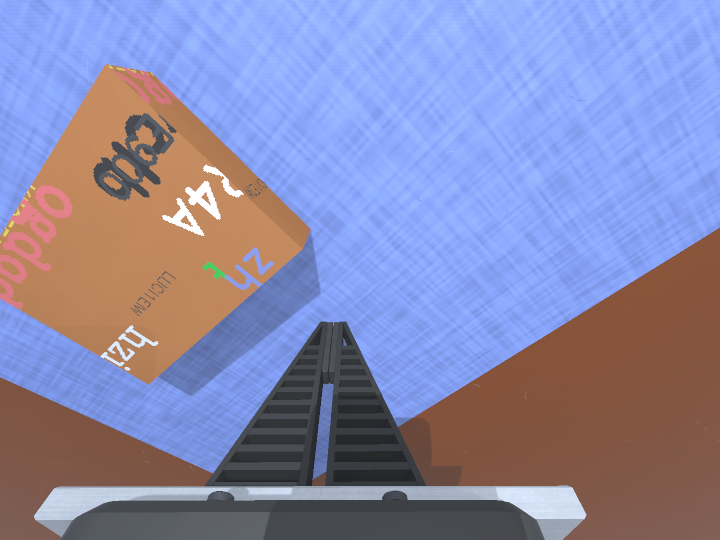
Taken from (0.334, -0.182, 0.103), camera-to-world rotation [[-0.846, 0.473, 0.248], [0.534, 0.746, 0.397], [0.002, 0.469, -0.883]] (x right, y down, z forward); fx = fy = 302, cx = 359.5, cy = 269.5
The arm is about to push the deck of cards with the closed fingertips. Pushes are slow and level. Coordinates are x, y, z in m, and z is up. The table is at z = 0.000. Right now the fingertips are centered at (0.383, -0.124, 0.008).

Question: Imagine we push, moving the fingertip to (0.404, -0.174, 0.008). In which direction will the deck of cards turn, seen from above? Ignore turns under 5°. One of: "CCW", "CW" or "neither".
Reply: CCW

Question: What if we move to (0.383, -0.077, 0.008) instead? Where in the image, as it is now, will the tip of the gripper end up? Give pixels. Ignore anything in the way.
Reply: (391, 396)
